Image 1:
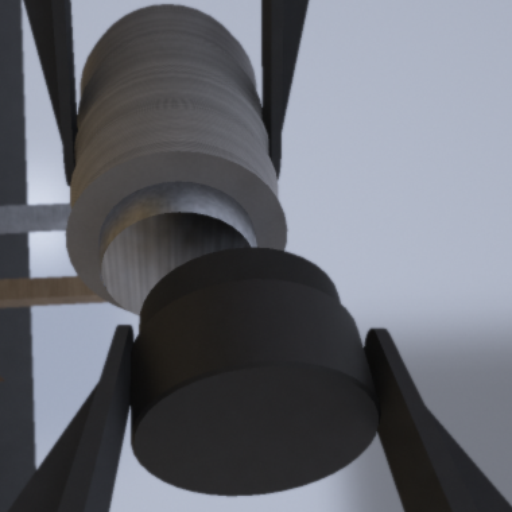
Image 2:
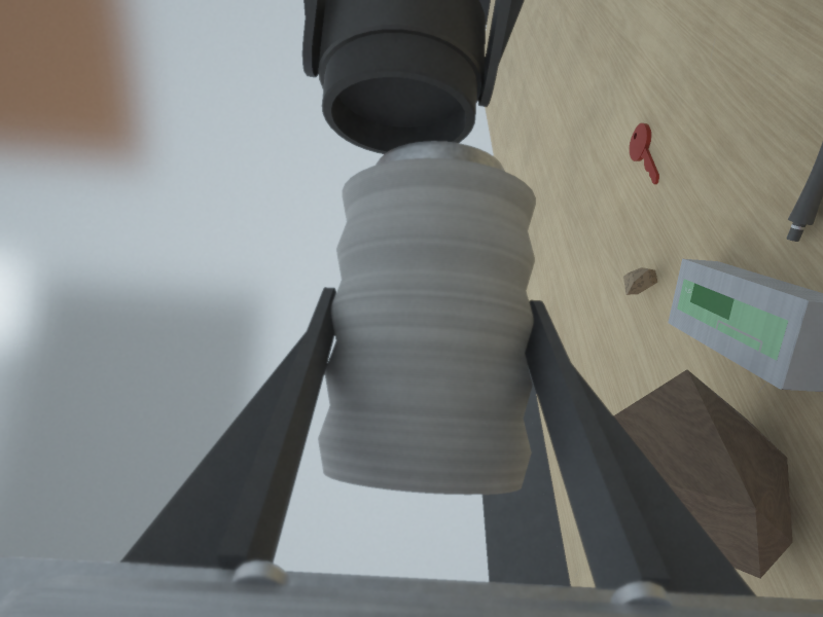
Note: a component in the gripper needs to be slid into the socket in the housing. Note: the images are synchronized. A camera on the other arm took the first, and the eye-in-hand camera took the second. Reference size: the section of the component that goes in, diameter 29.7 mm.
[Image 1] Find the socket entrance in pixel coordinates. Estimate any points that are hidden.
[239, 320]

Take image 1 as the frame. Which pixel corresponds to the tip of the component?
[179, 272]

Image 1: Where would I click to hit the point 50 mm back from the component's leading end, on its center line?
[170, 118]

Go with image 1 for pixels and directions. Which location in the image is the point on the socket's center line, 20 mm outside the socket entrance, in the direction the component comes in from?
[228, 241]

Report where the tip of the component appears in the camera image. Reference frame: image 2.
[439, 174]

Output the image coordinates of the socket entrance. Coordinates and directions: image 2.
[398, 120]

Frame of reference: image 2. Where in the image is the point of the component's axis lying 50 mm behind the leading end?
[426, 403]

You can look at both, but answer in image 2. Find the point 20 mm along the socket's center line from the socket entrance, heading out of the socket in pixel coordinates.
[393, 203]

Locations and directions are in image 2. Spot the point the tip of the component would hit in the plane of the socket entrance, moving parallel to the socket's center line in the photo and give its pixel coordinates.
[442, 123]

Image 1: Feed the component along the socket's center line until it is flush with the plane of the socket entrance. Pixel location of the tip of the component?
[182, 323]

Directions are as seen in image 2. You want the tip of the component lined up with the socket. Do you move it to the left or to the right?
left

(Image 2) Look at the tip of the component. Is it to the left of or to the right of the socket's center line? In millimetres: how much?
right, 9.8 mm

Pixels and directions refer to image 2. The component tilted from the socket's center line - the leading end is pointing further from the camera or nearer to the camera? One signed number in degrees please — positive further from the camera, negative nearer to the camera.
0

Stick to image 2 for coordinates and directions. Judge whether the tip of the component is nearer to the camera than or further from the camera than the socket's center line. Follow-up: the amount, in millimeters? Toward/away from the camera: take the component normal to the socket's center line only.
further, 0.4 mm
